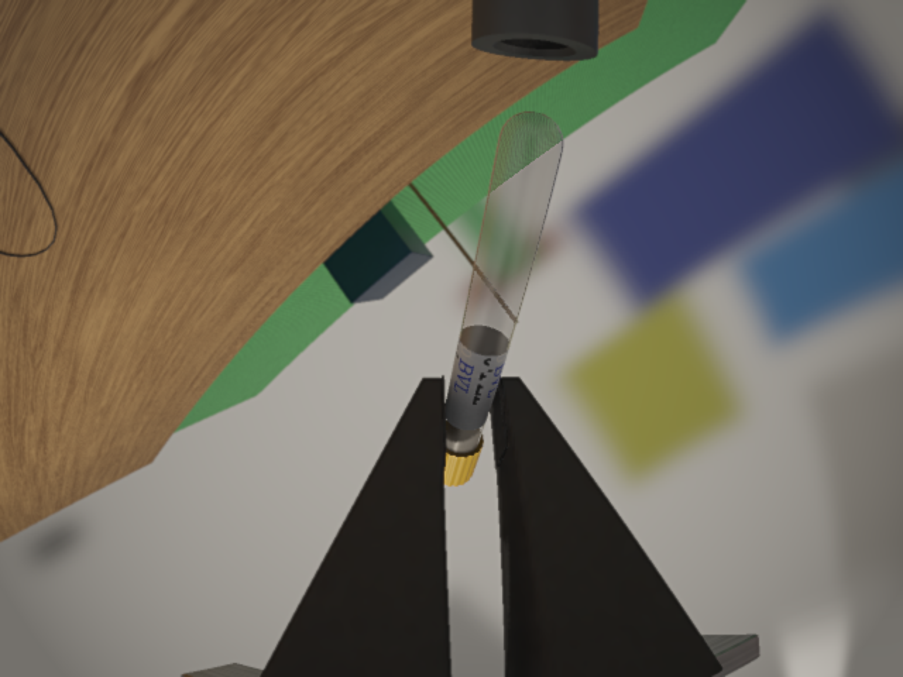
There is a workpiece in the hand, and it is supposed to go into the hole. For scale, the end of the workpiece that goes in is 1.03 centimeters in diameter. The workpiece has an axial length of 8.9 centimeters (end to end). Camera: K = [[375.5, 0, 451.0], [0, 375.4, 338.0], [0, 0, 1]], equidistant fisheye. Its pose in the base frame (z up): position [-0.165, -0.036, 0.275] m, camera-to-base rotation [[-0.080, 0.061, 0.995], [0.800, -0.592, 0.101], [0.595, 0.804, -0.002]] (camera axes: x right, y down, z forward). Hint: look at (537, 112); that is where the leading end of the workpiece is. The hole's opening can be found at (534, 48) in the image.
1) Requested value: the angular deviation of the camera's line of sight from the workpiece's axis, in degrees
89 degrees
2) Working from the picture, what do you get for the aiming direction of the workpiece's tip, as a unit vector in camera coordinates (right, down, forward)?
[0.15, -0.80, -0.58]
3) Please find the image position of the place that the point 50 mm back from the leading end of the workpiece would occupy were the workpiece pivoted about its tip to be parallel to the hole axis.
(510, 375)
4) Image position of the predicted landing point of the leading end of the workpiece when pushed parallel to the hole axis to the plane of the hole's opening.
(541, 42)
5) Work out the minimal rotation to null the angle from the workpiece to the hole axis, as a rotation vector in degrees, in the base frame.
[-6, -6, 1]
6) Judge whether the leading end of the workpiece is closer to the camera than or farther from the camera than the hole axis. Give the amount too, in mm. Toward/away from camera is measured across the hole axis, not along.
Closer, 5.0 mm
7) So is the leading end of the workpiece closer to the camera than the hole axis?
Yes
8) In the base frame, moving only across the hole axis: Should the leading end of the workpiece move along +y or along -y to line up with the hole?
+y
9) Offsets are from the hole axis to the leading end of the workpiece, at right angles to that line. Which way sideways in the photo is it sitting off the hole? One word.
right
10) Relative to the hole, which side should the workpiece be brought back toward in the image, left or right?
Left
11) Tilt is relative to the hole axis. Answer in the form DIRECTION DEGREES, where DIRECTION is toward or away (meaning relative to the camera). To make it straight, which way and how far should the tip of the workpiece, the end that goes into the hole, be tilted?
away 2
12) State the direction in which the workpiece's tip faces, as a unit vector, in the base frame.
[-0.64, 0.54, -0.55]
